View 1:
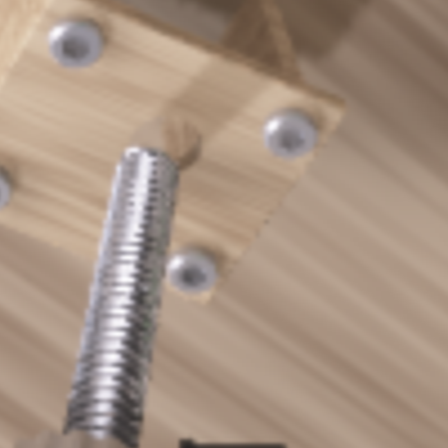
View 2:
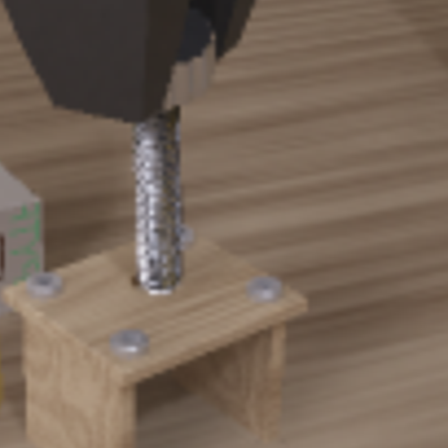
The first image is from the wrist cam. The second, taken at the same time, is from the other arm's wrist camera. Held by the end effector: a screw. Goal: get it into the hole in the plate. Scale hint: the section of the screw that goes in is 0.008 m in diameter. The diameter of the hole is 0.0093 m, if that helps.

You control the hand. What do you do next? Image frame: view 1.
Tilt the screw's rear end 14 deg right, pivoting on its leading end. Shift the screw 2.6 mm right and 1.5 mm towards the camera. Then slide it straight in.
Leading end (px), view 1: x=149, y=168
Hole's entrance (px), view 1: x=165, y=145
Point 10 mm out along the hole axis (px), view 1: x=175, y=199
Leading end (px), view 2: x=161, y=280
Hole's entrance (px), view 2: x=156, y=281
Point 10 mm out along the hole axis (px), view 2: x=156, y=232
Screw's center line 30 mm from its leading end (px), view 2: x=157, y=148
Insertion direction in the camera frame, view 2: [-0.05, 0.85, 0.52]
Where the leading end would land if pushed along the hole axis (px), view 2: x=160, y=289
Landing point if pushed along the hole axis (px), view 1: x=147, y=158
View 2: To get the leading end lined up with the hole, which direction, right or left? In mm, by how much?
Left, 0.8 mm
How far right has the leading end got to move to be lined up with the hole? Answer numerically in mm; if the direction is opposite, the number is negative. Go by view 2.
-0.8
